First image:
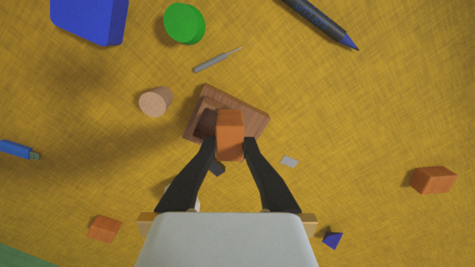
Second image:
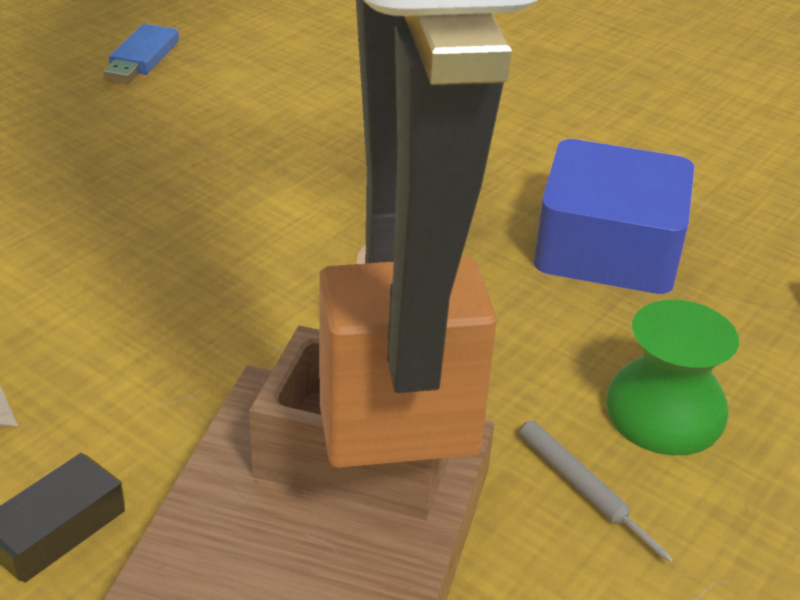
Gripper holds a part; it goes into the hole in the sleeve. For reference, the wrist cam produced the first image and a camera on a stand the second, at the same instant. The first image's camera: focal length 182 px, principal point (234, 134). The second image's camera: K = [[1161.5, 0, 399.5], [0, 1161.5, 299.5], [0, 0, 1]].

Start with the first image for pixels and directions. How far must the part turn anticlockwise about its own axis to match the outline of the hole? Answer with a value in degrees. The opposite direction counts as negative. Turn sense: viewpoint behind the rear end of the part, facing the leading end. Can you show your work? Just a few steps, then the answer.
Across its leading end, its midline runs from (220, 124) to (240, 125)
Matched to the hole, that would run from (221, 120) to (238, 129)
So it's rolled about 26° anticlockwise
Final answer: -26

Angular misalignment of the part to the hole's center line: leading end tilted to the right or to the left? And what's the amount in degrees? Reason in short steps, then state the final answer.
Leading end at (230, 125)
30 mm back along its center line: (229, 138)
If it were straight, that would be at (229, 138)
The difference has a component of 0.0 px to the left
At about 1.08 px/mm, that's 0.0 / 1.08 = 0.0 mm
Its rear end leans asin(0.0 / 30) = 0° that way
Final answer: 0 degrees

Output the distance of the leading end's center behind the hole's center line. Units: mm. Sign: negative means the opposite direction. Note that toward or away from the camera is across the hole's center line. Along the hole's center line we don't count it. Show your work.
The first image: leading end at (230, 125), hole at (209, 126)
The second image: leading end at (398, 428), hole at (361, 384)
Let g be the gap along the axis, d the offset away from the first image's camera, and s the offset to the right in the first image
s ≈ 22.4 mm
In the first image it looks -7.6 mm out along the axis: 0.44 g + 0.89 d - 0.11 s = -7.6
In the second image it looks -10.3 mm out along the axis: 0.74 g - 0.01 d - 0.67 s = -10.3
Solving: g = 6.2 mm, d = -8.9 mm
Final answer: -8.9

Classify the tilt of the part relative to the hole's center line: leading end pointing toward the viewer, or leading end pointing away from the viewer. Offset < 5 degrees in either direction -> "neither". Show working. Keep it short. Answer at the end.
If it were straight, the part would be seen about 25° from end-on
It's seen about 25° from end-on
Its rear end leans 25 - 25 = 0°
Final answer: neither
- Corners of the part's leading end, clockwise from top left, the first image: (219, 109), (240, 110), (239, 138), (220, 138)
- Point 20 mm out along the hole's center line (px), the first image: (206, 135)
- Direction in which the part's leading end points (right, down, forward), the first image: [-0.02, -0.46, 0.89]
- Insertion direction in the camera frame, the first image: [-0.02, -0.46, 0.89]
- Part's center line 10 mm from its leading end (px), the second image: (400, 398)
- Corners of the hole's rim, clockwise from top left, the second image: (308, 338), (445, 368), (418, 435), (273, 400)
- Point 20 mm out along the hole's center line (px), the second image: (363, 324)
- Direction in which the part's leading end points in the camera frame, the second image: [-0.04, 0.78, 0.62]
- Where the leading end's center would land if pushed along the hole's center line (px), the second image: (397, 447)
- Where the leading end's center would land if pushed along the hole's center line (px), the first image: (230, 122)
